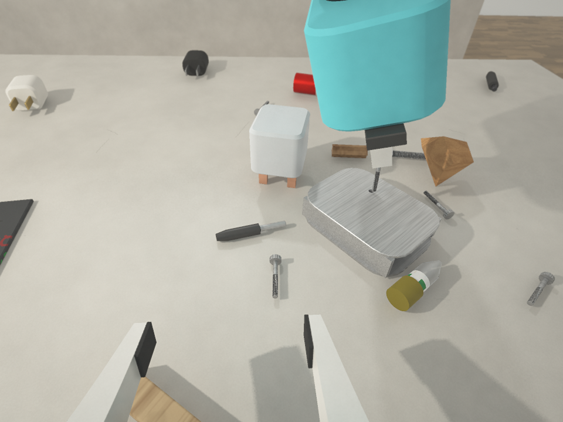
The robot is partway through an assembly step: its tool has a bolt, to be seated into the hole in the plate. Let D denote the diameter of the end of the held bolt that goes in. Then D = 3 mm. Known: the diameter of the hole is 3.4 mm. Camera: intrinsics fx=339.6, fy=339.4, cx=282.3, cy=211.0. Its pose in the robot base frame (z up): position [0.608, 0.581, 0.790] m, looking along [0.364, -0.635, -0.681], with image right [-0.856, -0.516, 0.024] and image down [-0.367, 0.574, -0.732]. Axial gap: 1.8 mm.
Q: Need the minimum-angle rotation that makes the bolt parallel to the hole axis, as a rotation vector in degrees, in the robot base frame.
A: [-9, -5, 0]
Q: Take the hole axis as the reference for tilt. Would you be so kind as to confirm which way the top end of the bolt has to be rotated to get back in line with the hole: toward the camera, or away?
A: Toward
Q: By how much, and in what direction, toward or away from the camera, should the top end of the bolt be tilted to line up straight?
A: 9° toward the camera
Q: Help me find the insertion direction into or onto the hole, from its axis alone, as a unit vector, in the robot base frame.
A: [0.00, 0.00, -1.00]
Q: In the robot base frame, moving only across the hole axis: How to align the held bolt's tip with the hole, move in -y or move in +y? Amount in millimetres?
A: -y, 1.1 mm
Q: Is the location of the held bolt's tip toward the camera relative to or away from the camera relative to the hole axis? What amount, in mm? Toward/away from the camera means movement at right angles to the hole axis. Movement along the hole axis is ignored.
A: toward, 1.5 mm
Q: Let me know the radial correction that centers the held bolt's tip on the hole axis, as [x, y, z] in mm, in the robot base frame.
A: [1.9, -1.1, 0.0]
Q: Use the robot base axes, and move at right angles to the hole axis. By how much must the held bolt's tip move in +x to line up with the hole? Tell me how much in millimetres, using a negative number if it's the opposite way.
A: +1.9
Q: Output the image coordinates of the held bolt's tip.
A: (374, 190)
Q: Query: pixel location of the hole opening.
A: (371, 190)
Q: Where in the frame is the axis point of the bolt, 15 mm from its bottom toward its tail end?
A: (378, 170)
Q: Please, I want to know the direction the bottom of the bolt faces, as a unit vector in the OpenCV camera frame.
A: [-0.02, 0.84, 0.54]
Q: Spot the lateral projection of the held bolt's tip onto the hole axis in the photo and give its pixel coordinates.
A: (371, 188)
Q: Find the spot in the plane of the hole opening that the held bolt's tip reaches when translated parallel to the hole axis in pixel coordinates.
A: (373, 192)
